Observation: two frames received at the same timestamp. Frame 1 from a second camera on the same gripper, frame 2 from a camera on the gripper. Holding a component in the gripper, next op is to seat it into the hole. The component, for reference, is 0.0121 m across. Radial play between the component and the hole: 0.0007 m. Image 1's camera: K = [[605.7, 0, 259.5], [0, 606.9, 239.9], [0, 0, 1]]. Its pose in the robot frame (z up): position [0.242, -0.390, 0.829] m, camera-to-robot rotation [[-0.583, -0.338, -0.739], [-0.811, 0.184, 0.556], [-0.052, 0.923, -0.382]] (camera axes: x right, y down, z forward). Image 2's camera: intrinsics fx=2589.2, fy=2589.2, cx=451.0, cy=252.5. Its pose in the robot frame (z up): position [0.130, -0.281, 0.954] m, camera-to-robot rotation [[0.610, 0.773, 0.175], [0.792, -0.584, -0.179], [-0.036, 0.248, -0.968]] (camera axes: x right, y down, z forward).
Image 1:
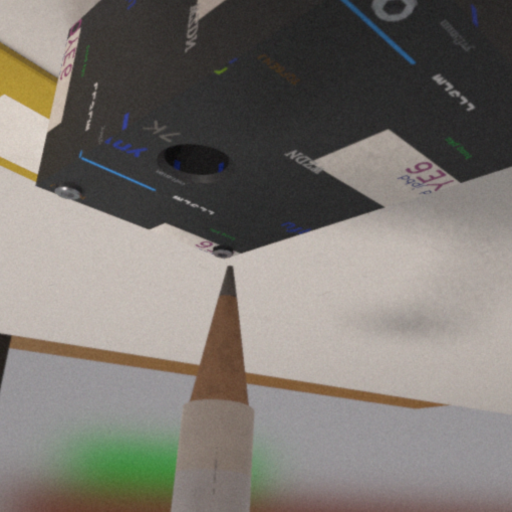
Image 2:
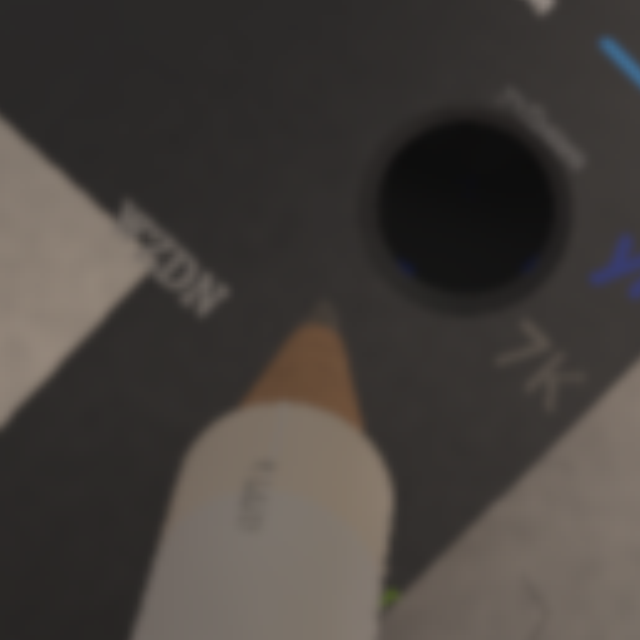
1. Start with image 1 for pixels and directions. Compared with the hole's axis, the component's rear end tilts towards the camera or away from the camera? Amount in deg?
towards, 8°
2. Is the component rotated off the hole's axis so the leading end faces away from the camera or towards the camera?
away
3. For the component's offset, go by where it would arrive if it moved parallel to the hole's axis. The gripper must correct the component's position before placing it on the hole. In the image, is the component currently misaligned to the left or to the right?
To the right
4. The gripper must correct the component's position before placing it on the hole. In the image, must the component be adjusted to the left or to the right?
To the left
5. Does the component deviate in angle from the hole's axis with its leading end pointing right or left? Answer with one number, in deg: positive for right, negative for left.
+1
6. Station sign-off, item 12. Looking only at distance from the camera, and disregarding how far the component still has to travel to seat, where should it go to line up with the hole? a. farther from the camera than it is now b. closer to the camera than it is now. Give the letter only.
a
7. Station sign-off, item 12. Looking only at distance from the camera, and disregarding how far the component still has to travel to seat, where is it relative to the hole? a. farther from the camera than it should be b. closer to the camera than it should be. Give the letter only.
b
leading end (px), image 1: [230, 266]
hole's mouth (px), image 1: [196, 164]
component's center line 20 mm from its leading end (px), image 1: [222, 368]
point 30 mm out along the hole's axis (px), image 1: [181, 305]
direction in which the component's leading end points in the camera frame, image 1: [0.05, -0.86, 0.50]
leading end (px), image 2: [323, 309]
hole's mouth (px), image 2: [465, 212]
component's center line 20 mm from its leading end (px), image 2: [296, 443]
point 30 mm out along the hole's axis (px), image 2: [450, 322]
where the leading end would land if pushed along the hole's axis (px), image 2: [349, 229]
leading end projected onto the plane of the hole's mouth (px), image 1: [237, 164]
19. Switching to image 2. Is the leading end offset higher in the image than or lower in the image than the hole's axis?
lower
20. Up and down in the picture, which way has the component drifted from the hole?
Down
